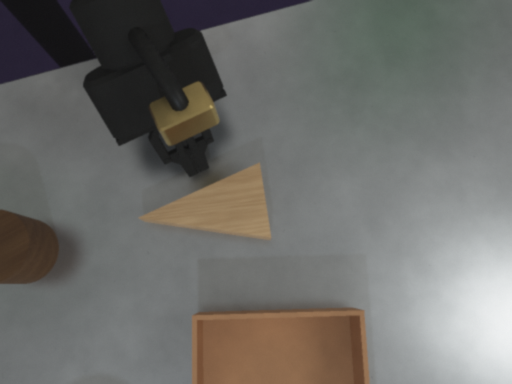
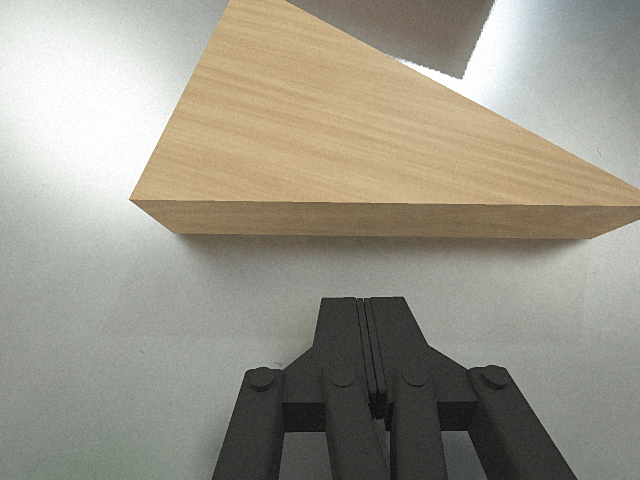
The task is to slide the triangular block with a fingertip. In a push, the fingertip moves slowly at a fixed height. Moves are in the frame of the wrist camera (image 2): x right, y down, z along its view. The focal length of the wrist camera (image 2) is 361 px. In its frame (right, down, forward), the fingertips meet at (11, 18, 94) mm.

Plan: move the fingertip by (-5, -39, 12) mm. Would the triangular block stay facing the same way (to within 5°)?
Yes.

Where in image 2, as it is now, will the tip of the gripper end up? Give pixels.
(338, 170)

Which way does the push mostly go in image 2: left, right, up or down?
up

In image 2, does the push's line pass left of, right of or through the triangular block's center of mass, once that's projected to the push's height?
Through it
